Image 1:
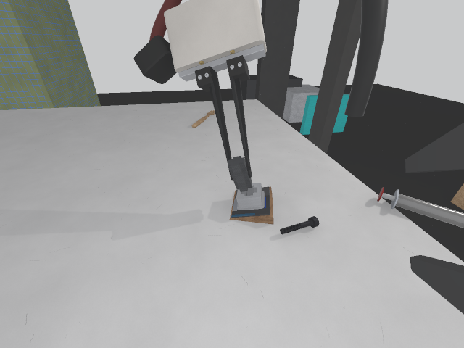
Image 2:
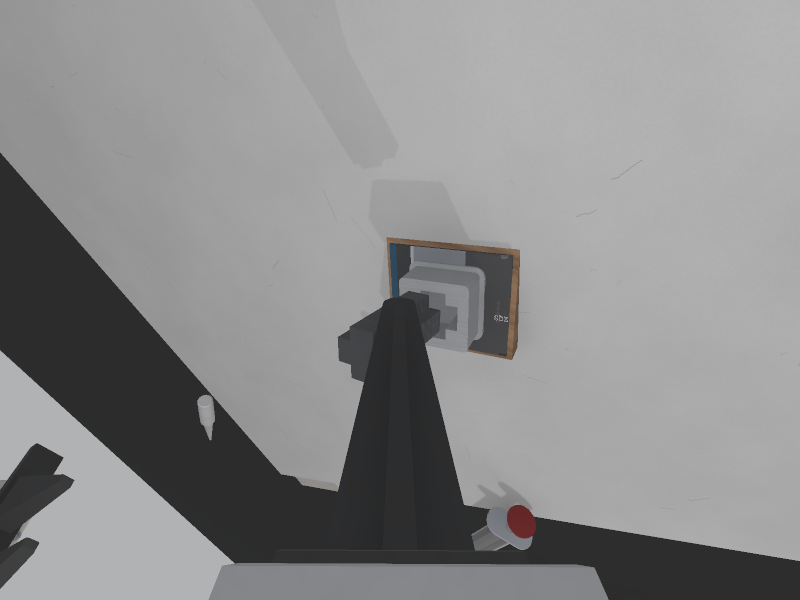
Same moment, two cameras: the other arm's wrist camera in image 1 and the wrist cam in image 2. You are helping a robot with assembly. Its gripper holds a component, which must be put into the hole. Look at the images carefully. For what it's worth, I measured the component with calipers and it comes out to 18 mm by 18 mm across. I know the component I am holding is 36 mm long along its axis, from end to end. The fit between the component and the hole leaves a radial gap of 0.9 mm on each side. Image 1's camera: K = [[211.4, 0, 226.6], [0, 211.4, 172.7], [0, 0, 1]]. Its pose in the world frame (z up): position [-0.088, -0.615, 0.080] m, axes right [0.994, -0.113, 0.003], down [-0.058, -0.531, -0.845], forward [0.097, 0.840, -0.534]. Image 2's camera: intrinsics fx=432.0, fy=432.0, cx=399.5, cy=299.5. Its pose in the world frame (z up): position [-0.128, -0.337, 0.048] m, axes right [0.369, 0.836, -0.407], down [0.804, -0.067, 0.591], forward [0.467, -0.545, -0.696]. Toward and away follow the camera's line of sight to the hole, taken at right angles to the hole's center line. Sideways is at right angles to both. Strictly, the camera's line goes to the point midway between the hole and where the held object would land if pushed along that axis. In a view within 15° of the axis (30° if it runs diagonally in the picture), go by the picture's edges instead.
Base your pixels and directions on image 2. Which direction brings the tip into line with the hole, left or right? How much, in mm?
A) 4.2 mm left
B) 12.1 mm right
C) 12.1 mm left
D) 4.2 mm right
D
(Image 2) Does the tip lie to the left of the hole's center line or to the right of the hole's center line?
left
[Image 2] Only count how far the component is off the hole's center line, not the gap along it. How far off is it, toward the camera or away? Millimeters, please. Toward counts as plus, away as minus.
+1.1 mm
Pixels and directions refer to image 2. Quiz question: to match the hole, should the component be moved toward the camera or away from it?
Away from it
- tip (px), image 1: [244, 186]
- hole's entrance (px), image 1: [249, 190]
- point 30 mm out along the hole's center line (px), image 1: [244, 169]
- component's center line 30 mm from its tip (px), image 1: [237, 165]
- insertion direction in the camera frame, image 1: [0.23, 0.84, 0.49]
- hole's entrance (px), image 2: [433, 315]
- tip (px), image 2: [418, 315]
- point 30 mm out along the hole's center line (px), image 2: [400, 353]
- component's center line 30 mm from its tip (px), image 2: [373, 348]
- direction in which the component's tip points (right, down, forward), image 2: [0.51, -0.32, 0.80]
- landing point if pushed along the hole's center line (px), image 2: [426, 306]
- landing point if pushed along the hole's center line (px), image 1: [246, 192]
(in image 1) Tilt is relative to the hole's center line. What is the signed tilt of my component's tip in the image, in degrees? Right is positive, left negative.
5°
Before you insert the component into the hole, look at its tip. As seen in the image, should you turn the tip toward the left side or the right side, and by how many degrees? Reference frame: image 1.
The left side, 5 degrees
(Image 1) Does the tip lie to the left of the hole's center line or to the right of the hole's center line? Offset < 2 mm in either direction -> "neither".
left
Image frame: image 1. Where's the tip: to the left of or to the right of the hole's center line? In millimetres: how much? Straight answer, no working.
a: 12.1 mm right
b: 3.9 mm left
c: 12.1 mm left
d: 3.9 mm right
b
